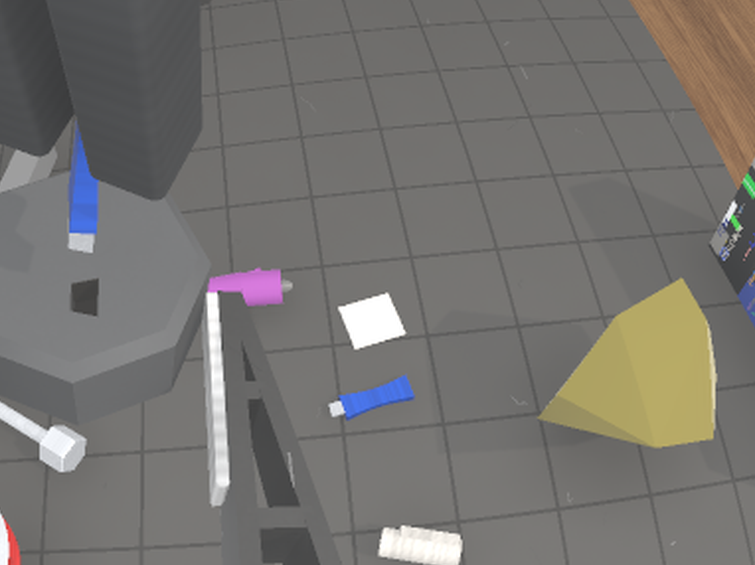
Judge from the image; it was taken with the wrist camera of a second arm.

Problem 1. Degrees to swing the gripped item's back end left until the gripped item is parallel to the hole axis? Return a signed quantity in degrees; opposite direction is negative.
7
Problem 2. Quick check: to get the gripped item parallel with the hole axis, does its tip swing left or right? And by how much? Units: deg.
7° right
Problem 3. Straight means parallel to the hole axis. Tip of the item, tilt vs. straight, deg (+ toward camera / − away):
12°
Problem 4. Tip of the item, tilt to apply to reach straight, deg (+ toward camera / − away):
-12°
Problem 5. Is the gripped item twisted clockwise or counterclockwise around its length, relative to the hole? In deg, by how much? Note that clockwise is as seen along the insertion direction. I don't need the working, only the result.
3° counterclockwise
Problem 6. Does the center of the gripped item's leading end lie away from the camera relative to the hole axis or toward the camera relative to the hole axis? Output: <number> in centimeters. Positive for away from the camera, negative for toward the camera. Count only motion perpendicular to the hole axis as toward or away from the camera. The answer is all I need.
0.12
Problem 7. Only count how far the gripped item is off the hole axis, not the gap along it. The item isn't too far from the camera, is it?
Yes, it is.
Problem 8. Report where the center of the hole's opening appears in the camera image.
[84, 296]
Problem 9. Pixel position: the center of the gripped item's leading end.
[79, 239]
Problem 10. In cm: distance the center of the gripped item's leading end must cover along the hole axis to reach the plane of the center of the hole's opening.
1.17 cm
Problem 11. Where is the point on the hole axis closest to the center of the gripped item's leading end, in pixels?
[80, 247]
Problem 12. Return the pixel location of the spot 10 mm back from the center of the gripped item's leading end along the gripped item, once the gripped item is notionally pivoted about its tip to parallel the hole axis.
[75, 189]
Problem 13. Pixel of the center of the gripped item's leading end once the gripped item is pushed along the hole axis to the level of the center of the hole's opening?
[84, 289]
